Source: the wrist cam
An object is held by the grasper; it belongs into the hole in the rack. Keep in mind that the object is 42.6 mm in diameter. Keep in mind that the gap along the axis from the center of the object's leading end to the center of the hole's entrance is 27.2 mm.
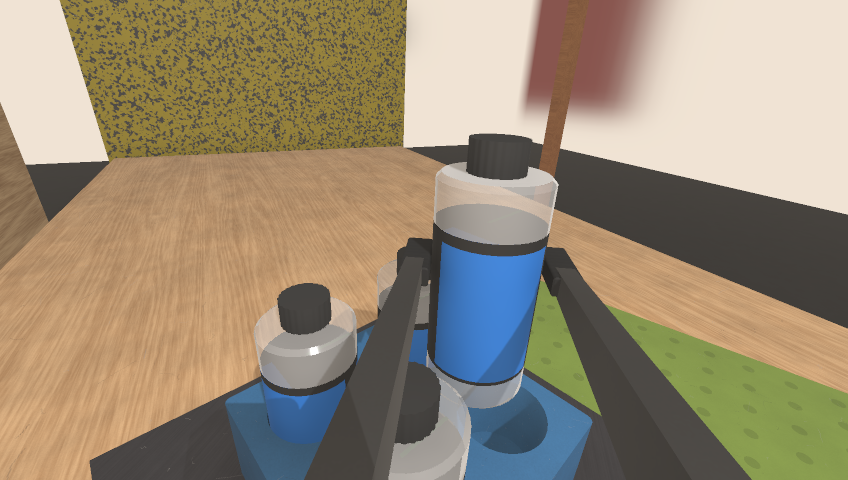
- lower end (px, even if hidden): (472, 372)
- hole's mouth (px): (501, 412)
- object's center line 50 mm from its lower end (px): (484, 276)
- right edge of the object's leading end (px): (515, 383)
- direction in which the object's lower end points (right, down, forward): [-0.04, 0.92, 0.40]
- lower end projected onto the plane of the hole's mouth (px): (466, 415)
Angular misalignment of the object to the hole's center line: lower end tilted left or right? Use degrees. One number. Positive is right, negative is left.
1
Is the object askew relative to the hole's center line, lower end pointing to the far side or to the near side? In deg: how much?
0°
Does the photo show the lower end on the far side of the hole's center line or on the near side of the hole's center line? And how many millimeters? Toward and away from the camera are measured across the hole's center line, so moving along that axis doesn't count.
near side, 8 mm
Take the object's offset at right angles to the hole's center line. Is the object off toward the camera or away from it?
toward
